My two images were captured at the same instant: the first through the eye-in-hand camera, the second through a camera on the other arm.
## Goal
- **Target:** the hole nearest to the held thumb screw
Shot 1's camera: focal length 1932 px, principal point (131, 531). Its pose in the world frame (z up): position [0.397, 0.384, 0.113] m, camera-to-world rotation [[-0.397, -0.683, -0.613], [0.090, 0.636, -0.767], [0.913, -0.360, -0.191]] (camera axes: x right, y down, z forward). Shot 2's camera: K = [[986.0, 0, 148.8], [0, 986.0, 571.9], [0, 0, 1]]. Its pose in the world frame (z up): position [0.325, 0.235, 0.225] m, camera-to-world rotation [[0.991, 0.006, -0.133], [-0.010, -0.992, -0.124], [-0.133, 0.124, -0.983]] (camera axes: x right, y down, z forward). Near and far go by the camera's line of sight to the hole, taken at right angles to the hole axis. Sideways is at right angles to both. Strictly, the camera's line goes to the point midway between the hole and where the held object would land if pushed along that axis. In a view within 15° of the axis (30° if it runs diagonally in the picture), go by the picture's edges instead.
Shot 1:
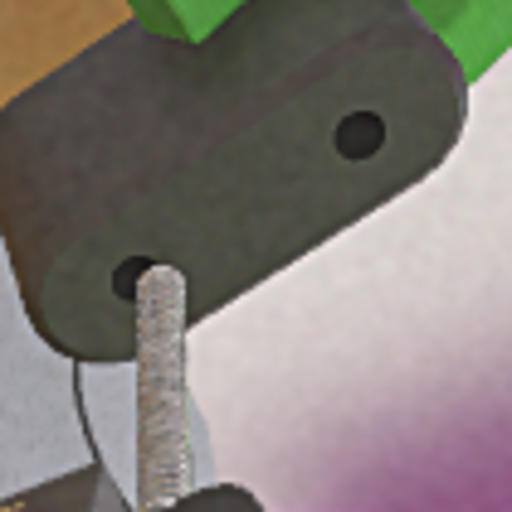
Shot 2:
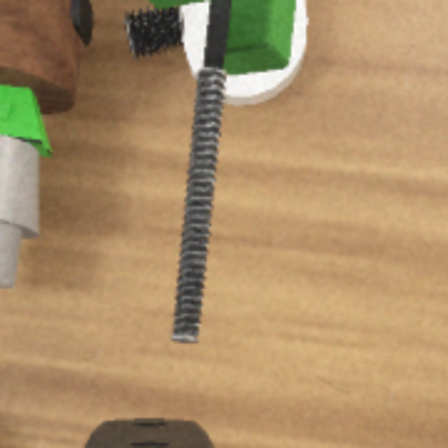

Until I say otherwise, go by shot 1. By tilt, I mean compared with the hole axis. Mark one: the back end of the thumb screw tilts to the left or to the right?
left
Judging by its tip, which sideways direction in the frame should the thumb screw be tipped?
Left
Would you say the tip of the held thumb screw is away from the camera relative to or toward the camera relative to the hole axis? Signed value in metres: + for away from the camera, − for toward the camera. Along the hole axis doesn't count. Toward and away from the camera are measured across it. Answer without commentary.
-0.0050
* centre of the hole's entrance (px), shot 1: (137, 279)
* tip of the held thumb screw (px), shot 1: (161, 285)
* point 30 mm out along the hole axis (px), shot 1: (212, 459)
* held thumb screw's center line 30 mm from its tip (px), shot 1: (164, 487)
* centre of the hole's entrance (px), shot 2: (150, 424)
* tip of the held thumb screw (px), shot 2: (184, 341)
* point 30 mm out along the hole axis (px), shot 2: (150, 192)
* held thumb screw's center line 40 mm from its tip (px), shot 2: (217, 28)
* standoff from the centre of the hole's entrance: 0.0112 m
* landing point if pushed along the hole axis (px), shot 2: (184, 426)
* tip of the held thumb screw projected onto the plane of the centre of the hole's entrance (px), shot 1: (135, 226)
